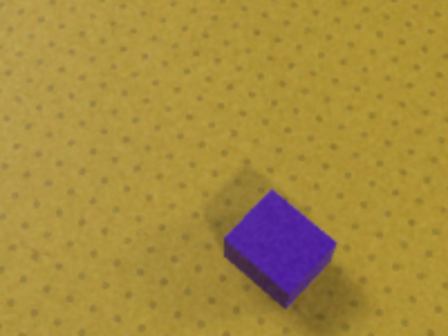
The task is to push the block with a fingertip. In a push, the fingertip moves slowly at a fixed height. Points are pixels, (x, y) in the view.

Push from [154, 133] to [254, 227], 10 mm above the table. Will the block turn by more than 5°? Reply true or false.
false
